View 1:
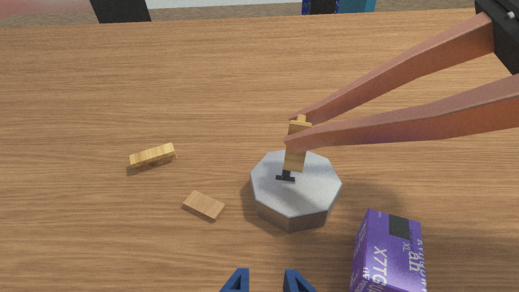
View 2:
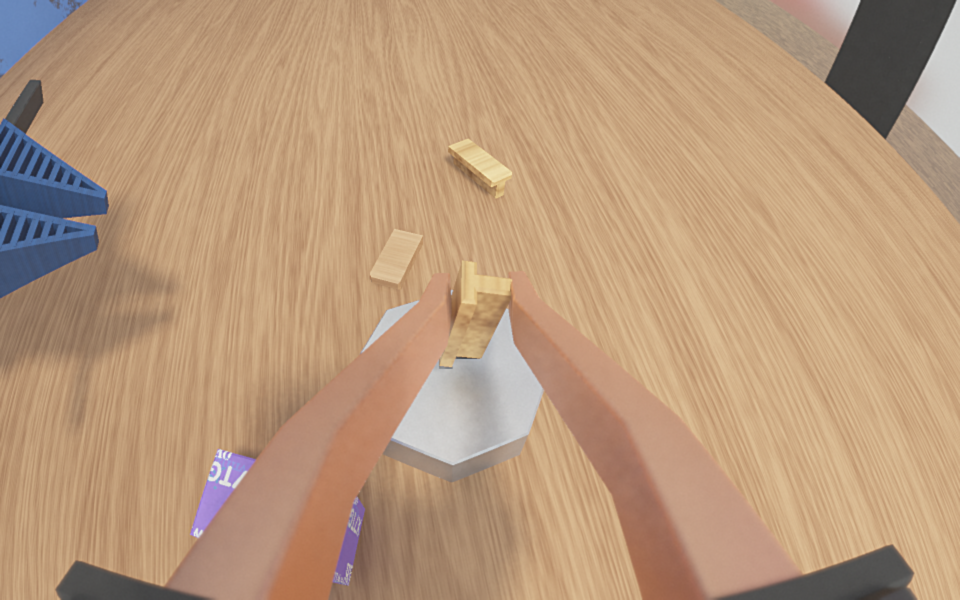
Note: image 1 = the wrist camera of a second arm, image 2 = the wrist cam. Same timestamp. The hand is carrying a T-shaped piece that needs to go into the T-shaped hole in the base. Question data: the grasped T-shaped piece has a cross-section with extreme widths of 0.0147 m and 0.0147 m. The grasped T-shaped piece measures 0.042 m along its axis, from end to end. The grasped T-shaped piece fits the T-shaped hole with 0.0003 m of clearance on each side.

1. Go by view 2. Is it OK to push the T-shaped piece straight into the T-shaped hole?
No. Tilt the T-shaped piece's top 8.8 degrees left and 3.2 degrees to the far side, pivoting on its lower end. Shift the T-shaped piece 5.5 mm to the far side. Then guide it straight in.
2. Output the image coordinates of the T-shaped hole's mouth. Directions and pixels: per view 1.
[286, 173]
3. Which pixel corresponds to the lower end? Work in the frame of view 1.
[293, 166]
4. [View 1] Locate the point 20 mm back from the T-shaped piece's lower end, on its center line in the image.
[296, 144]
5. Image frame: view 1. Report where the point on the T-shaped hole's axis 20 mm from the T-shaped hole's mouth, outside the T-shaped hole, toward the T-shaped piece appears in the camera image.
[286, 155]
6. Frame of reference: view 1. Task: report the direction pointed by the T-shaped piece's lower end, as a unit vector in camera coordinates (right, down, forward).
[-0.05, 0.82, 0.57]
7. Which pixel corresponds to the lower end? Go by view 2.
[460, 350]
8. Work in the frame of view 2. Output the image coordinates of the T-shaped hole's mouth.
[459, 351]
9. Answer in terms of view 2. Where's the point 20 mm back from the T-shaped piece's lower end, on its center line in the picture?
[472, 321]
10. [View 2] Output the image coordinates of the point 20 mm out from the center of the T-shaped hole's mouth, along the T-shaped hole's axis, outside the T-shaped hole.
[461, 320]
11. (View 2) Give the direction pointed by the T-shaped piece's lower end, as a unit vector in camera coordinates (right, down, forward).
[-0.22, 0.54, 0.81]
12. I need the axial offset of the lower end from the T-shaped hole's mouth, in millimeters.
9.7
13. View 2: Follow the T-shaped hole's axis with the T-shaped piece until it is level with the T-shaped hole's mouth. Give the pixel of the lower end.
[459, 364]
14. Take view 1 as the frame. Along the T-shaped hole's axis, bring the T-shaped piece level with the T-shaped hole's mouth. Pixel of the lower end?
[292, 174]
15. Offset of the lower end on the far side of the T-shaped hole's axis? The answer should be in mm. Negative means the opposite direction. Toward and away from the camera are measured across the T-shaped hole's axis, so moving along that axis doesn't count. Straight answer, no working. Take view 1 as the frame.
-0.5
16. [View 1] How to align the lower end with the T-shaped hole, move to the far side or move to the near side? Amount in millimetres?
0.5 mm to the far side
